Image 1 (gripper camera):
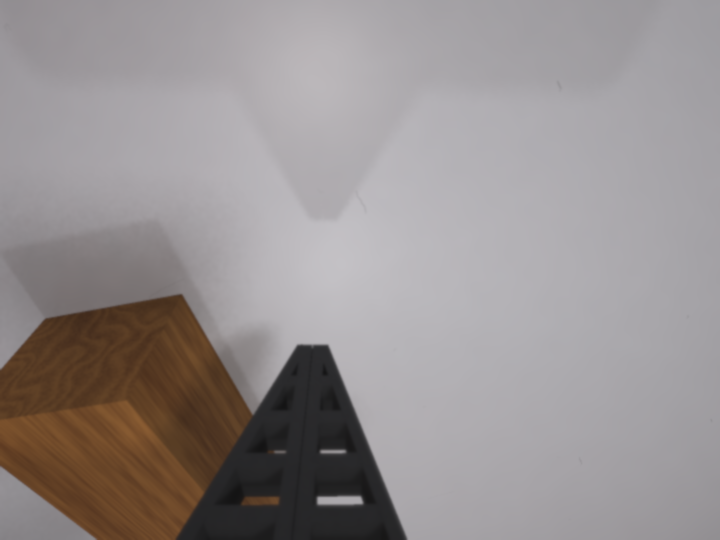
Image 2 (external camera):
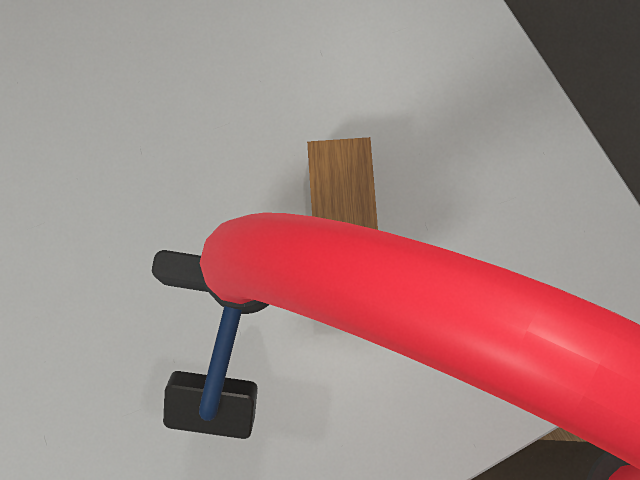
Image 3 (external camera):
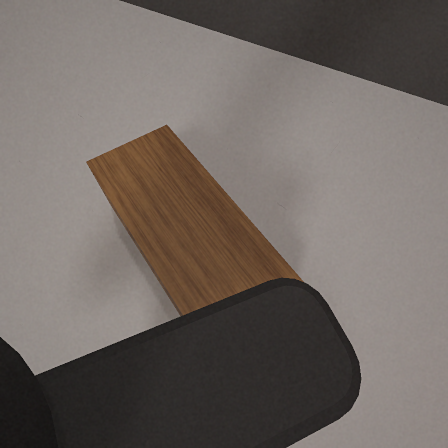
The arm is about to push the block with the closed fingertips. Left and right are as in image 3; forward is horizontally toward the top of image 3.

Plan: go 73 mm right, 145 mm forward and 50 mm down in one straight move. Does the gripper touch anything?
Yes
